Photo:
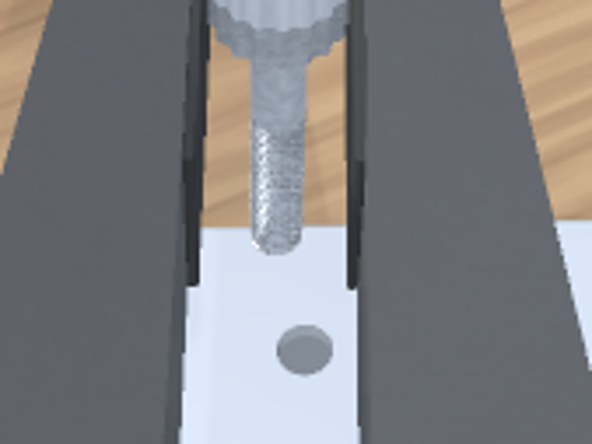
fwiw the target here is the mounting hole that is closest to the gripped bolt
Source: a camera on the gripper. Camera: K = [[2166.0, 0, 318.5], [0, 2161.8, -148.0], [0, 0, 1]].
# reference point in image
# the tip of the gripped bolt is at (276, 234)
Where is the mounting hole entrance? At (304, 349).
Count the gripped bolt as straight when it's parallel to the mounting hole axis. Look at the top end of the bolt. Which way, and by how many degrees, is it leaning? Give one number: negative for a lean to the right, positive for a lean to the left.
-3°

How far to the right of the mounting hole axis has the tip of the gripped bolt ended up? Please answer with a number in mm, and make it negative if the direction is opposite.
-1.5

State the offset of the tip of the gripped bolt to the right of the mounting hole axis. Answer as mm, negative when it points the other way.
-1.5

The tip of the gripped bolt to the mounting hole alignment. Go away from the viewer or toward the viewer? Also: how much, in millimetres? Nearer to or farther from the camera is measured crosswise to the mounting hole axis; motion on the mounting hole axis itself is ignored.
Away, 0.3 mm
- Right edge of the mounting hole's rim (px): (333, 347)
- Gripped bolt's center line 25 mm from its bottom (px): (279, 36)
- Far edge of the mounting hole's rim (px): (302, 324)
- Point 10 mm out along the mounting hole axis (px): (300, 287)
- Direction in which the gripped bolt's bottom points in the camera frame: [-0.02, 0.67, 0.74]
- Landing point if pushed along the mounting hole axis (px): (287, 354)
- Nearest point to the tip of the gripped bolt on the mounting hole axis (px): (295, 230)
